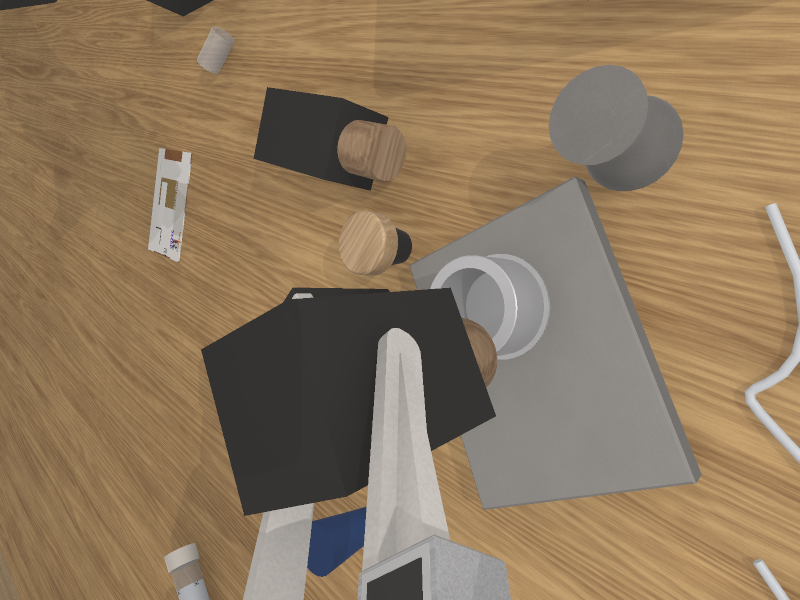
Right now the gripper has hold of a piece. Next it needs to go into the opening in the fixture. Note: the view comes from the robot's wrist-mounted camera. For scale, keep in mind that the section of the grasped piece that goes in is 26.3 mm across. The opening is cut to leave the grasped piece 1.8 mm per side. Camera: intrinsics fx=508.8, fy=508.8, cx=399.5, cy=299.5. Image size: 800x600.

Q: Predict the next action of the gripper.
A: Swing the piece's tail end 3 degrees up in the image and 3 degrees farther from the camera, pivoting on its leading end. Move the piece 17.0 mm up in the image and 6.7 mm farther from the camera. Then guide it straight in.
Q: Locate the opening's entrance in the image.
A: (468, 307)
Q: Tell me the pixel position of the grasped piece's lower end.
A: (463, 356)
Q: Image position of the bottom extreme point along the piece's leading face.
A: (468, 392)
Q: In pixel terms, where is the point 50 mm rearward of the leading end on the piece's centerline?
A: (368, 383)
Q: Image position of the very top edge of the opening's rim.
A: (464, 268)
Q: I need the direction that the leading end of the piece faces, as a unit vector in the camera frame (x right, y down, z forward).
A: [0.60, -0.06, 0.80]
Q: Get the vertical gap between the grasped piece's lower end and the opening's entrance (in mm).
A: 17.3 mm
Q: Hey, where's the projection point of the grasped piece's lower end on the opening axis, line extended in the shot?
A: (442, 308)
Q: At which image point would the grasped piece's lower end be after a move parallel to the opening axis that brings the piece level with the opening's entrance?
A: (489, 351)
